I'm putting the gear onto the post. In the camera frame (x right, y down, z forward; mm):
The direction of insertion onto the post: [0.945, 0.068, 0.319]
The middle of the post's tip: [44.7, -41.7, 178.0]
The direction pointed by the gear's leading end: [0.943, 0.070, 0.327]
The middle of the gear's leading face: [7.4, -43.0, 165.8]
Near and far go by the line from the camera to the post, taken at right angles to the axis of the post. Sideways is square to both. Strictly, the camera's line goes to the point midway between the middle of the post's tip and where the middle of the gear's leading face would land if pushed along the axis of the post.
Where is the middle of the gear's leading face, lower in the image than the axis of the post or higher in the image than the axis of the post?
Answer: Lower
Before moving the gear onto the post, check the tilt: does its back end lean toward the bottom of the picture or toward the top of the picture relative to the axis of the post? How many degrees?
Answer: 0.3 degrees up
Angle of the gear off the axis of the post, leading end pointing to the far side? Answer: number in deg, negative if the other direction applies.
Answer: 0.4
